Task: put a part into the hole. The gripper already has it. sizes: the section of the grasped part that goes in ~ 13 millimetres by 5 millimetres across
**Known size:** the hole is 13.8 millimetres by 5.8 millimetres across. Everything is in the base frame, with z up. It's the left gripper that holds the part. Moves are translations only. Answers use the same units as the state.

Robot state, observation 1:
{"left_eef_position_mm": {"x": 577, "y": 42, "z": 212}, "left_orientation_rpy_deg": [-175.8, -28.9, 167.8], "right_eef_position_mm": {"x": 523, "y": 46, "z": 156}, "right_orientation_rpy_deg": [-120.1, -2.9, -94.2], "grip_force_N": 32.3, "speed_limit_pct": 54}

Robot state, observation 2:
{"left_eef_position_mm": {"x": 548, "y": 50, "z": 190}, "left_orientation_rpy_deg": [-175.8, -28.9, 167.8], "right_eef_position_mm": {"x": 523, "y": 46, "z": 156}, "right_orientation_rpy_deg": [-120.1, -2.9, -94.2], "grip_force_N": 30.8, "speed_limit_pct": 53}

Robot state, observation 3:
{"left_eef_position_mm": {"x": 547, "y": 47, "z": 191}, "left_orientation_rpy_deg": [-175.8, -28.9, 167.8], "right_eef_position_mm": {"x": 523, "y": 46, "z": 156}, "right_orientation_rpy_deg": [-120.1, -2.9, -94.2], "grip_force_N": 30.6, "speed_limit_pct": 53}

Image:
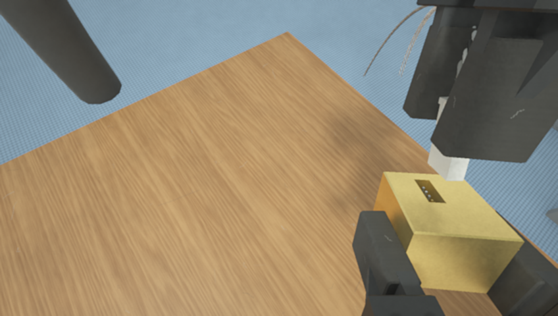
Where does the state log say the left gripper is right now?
{"x": 547, "y": 47, "z": 191}
